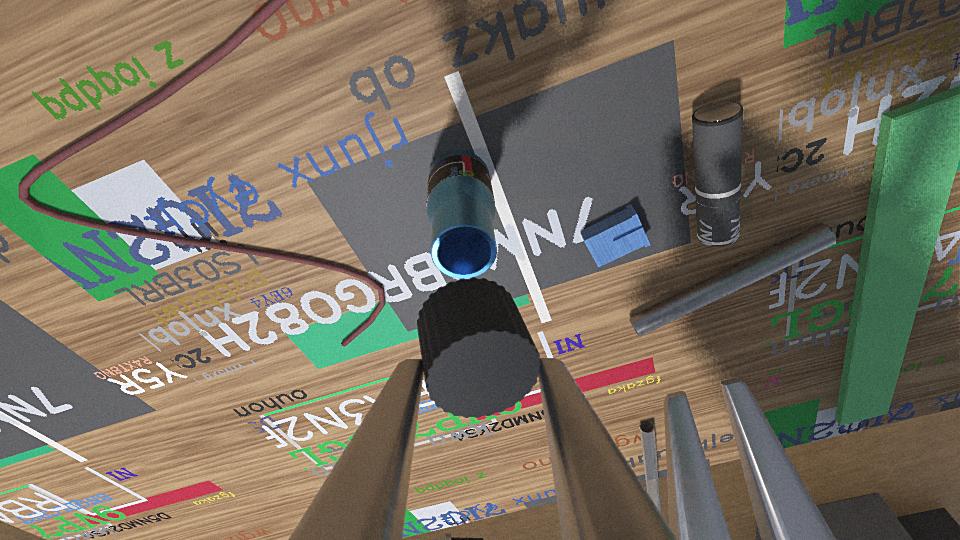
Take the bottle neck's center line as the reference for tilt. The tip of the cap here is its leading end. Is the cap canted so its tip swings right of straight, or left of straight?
Left

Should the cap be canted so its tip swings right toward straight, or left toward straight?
Right

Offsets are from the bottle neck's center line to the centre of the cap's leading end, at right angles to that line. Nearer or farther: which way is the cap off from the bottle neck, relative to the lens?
Farther

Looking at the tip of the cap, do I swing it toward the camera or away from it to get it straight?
Toward
